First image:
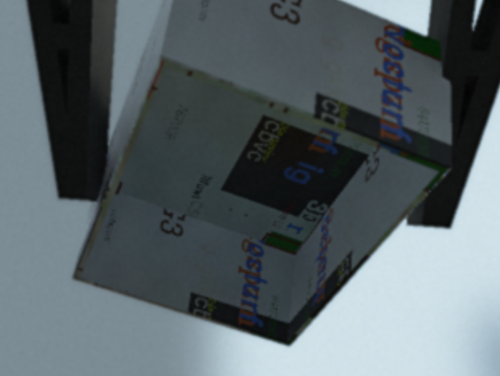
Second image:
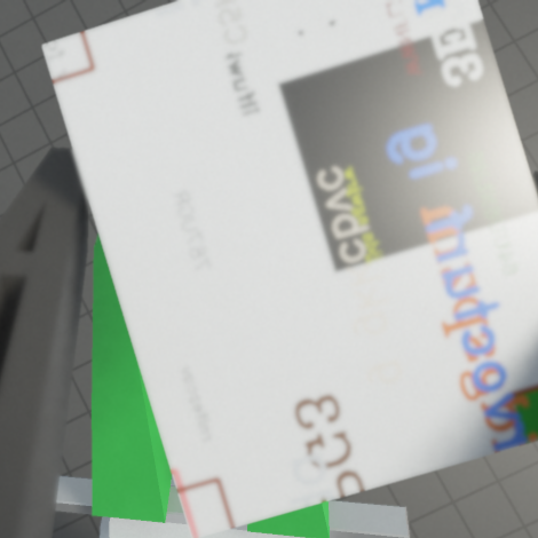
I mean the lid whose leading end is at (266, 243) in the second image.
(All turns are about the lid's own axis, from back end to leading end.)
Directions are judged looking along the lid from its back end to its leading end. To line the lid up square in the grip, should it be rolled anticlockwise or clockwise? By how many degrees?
clockwise, 20 degrees
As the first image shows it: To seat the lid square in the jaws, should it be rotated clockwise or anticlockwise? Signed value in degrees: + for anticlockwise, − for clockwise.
20
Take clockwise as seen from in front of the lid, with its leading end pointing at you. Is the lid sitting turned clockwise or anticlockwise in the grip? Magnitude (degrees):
clockwise, 20 degrees
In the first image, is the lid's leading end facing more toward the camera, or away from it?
toward
